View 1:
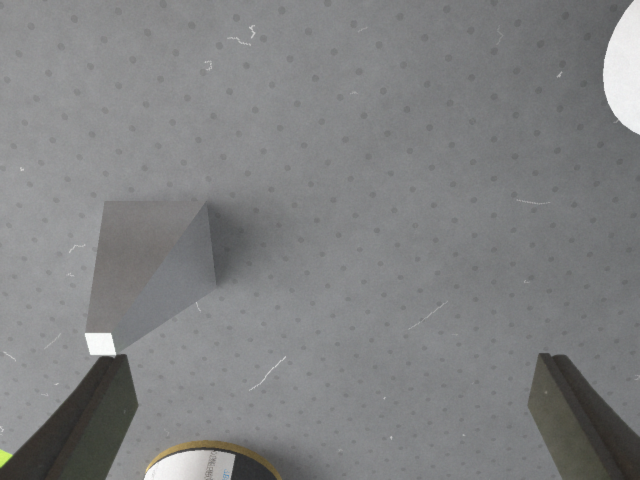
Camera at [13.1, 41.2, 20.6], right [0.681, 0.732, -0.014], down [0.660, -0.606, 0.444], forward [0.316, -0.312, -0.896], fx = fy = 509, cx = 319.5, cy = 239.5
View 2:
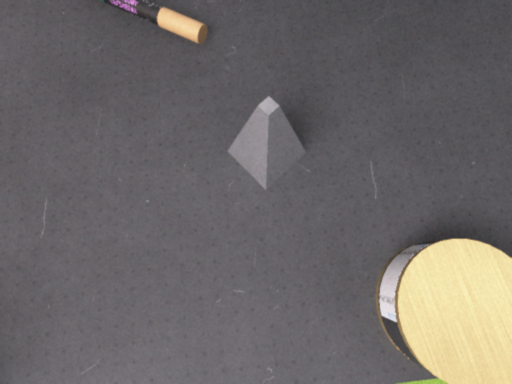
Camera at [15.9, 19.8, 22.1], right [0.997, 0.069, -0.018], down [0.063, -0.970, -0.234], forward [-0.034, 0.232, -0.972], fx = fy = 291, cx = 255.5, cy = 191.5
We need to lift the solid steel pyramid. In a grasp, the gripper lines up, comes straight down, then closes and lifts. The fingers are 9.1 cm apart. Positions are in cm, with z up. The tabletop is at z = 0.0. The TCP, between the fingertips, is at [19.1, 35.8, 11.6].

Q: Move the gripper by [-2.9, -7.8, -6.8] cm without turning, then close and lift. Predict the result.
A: It's held firmly, and lifts cleanly.
